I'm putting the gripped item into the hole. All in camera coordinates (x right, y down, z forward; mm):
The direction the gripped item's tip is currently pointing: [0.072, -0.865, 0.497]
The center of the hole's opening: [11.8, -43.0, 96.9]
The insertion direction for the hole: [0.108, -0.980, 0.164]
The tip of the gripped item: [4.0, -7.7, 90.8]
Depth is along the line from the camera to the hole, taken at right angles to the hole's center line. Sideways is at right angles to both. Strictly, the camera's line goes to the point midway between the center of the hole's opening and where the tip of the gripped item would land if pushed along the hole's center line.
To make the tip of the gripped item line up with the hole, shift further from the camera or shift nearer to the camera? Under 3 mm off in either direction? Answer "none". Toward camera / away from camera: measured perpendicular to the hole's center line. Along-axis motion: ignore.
none

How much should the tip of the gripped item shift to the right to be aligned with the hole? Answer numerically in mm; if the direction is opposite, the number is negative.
4

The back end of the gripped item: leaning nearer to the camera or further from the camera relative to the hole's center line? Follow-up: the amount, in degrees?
20° nearer

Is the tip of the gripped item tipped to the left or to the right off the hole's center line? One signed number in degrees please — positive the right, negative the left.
-2
